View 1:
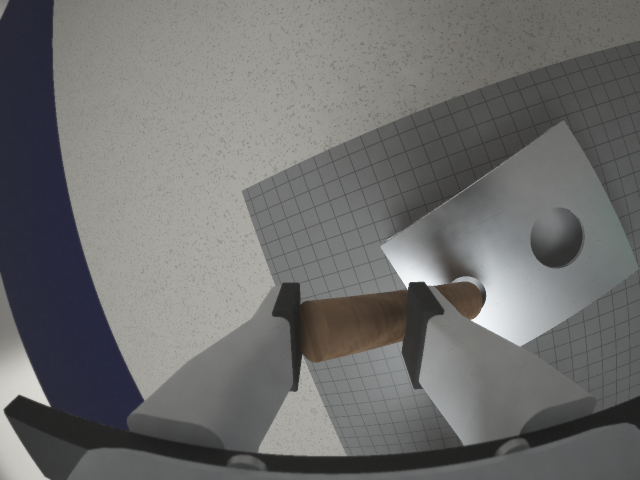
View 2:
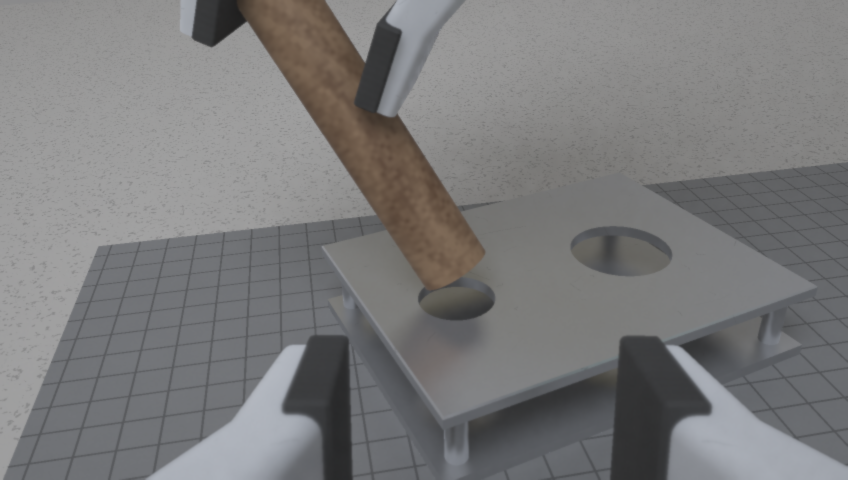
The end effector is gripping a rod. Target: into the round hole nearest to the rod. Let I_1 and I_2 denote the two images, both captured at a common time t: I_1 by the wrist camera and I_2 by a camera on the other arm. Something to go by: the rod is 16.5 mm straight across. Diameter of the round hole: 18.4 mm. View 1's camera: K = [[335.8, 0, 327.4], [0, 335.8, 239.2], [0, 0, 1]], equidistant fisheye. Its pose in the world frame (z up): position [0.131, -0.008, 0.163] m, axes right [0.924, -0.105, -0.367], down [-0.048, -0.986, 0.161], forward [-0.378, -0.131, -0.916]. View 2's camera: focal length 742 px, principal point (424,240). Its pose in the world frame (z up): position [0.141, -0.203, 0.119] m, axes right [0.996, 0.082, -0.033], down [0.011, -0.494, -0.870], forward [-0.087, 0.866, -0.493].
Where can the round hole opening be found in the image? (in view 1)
(465,296)
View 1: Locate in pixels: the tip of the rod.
(465,301)
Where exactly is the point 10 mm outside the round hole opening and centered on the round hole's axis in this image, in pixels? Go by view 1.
(466,304)
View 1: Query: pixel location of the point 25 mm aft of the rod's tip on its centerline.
(429,309)
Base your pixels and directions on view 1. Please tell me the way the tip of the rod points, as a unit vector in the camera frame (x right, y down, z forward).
[0.81, 0.02, 0.59]
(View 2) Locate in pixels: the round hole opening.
(456,297)
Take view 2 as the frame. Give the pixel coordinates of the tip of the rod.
(455,269)
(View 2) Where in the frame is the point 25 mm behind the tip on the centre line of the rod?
(396,179)
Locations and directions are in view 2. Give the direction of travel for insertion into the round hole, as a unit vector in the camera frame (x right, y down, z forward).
[0.03, 0.87, 0.49]
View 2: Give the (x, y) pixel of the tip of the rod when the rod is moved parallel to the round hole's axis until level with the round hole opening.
(455,296)
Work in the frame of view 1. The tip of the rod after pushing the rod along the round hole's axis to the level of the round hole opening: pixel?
(465,295)
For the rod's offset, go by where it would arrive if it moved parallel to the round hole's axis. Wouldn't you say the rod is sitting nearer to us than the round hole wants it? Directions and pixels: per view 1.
Yes
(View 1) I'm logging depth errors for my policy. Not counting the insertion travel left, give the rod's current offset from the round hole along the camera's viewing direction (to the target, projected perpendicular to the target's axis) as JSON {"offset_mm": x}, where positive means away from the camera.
{"offset_mm": -0.7}
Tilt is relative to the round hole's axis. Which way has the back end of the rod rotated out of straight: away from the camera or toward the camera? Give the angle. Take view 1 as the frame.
Toward the camera, 14.0°
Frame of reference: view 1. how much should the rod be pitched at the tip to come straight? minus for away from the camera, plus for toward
+14.0°
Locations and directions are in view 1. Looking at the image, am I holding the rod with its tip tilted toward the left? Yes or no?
No
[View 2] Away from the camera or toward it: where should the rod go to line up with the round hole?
Toward it
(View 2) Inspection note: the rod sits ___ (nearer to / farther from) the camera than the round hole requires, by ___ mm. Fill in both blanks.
Farther from, 0.7 mm
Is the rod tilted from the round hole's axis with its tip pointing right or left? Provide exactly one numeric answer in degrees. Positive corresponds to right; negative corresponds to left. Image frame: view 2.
31.1
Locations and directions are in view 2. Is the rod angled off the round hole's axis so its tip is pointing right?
Yes
